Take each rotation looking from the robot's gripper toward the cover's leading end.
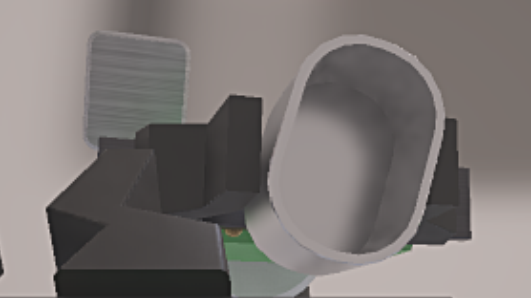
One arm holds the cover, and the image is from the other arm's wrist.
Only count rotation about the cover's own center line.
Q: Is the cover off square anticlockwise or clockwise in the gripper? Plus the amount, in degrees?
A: Anticlockwise, 16°
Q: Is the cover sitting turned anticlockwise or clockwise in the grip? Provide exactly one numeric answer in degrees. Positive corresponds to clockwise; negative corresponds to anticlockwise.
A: -16
